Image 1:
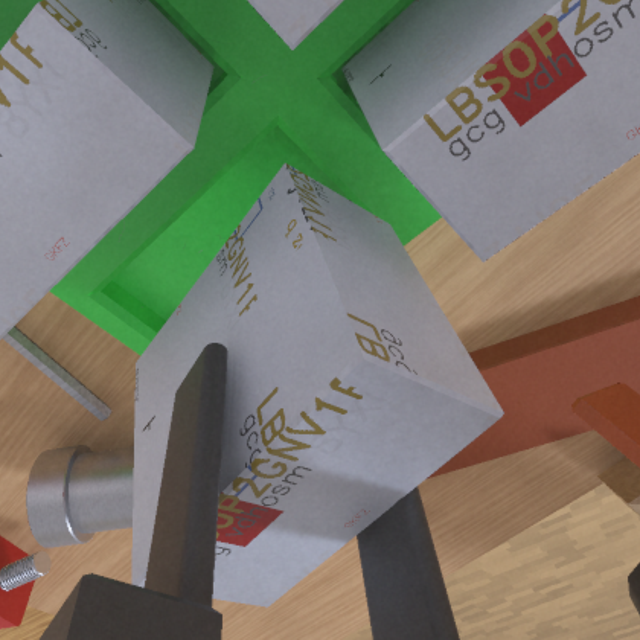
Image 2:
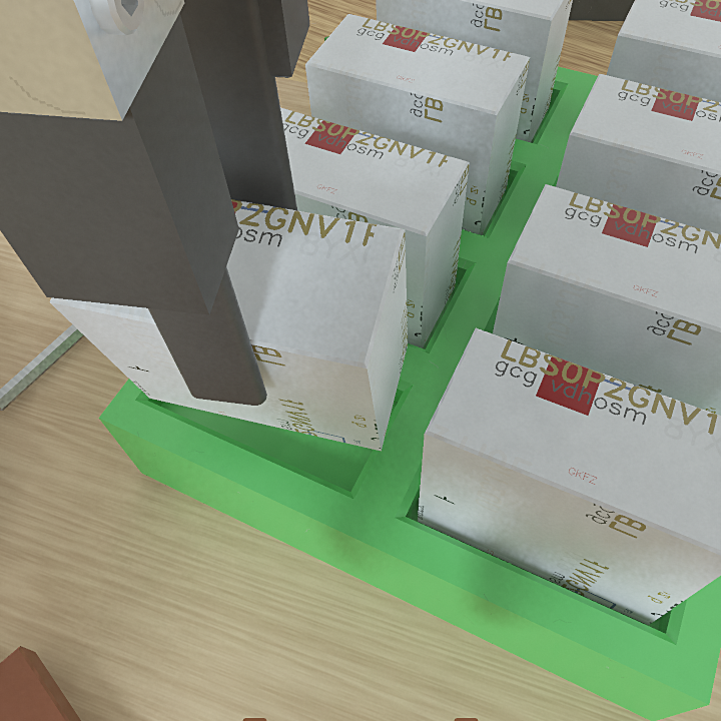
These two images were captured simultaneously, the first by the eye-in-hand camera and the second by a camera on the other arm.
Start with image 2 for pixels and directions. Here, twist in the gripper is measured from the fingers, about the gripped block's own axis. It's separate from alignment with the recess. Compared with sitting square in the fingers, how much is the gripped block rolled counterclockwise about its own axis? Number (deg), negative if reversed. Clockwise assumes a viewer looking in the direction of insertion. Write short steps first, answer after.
Across its leading end, its midline runs from [172, 349] to [392, 396]
Square in the fingers, that would run from [169, 359] to [394, 385]
So it's rolled about 6° clockwise
=> -6
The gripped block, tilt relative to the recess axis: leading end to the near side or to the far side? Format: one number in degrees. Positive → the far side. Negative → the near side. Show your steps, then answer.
Leading end at [279, 372]
30 mm back along its center line: [252, 316]
If it were straight, that would be at [258, 295]
The difference has a component of 17.3 px to the near side
At about 3.88 px/mm, that's 17.3 / 3.88 = 4.5 mm
Its back end leans asin(4.5 / 30) = 9° that way, so its leading end points to the far side
=> +9
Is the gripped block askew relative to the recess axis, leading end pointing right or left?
right
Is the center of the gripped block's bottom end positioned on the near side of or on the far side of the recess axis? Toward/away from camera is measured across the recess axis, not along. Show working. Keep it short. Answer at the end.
Image 2: leading end at [279, 372], recess at [273, 392]
Image 1: leading end at [256, 295], recess at [229, 260]
Let g be the gap along the axis, d the offset away from image 2's camera, and s the offset to the right in image 2
s ≈ 2.7 mm
In image 2 it looks 4.2 mm out along the axis: 0.52 g + 0.85 d - 0.01 s = 4.2
In image 1 it looks 6.2 mm across the axis (right is positive): -1.0 d - 0.05 s = 6.2
Solving: g = 18.5 mm, d = -6.3 mm
=> near side
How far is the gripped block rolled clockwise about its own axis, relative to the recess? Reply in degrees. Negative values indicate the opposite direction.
-11
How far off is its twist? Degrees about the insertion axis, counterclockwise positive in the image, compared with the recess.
+11
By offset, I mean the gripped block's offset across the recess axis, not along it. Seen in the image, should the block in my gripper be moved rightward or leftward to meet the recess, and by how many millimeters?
Leftward, 2.7 mm
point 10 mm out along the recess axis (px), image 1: [228, 283]
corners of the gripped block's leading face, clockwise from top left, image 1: [285, 165], [385, 223], [234, 393], [139, 360]
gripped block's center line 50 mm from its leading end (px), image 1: [305, 507]
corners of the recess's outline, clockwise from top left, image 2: [209, 310], [403, 387], [350, 488], [145, 396]
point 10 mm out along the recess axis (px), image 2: [267, 372]
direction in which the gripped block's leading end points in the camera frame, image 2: [0.07, 0.39, 0.92]
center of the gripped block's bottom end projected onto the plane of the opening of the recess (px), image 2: [289, 409]
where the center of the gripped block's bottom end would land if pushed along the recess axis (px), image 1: [256, 251]
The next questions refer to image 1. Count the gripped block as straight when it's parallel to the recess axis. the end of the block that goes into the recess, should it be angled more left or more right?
right
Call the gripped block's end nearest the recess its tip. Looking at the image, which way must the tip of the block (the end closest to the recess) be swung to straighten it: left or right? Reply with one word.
right
